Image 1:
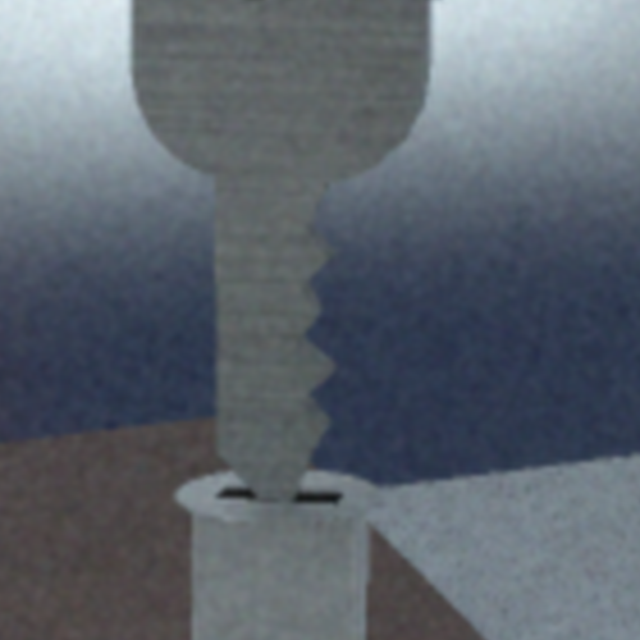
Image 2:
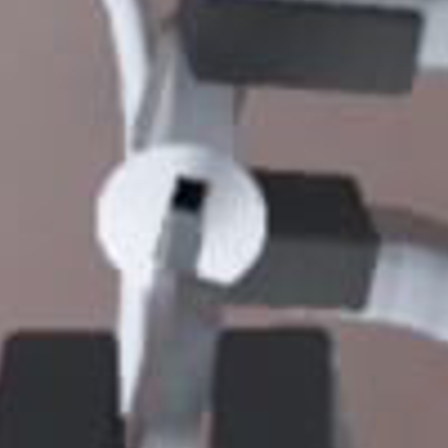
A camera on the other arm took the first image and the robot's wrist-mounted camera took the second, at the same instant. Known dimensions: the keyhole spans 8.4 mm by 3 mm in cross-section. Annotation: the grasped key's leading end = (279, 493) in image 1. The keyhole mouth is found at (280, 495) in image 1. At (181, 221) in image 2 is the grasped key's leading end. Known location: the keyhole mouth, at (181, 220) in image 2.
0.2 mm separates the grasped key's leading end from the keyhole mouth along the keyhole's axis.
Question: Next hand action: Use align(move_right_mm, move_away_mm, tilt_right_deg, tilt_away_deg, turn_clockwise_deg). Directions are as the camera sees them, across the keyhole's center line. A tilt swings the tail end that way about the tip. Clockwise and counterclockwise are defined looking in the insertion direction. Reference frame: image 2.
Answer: align(0.0, 0.0, 0, 0, 0)
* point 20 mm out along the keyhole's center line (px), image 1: (281, 201)
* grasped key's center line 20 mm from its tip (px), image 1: (280, 199)
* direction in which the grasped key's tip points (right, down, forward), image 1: [-0.02, 0.95, 0.32]
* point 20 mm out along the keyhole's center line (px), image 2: (170, 337)
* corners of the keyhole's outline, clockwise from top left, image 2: (176, 173), (211, 182), (185, 267), (151, 258)
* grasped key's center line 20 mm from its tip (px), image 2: (171, 338)
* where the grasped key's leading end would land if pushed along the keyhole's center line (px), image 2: (181, 221)
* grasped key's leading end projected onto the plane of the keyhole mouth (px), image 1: (279, 496)
